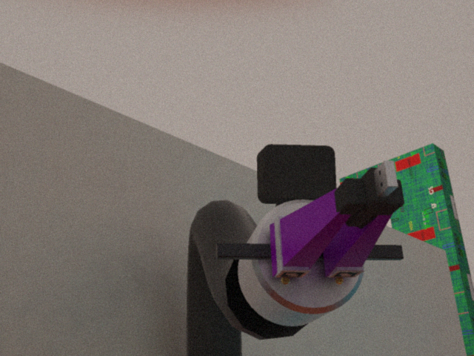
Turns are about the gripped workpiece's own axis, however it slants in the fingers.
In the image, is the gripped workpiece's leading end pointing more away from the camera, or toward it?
Toward
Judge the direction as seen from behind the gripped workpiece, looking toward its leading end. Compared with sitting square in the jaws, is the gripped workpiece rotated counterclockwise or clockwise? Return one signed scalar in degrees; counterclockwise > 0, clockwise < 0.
-1
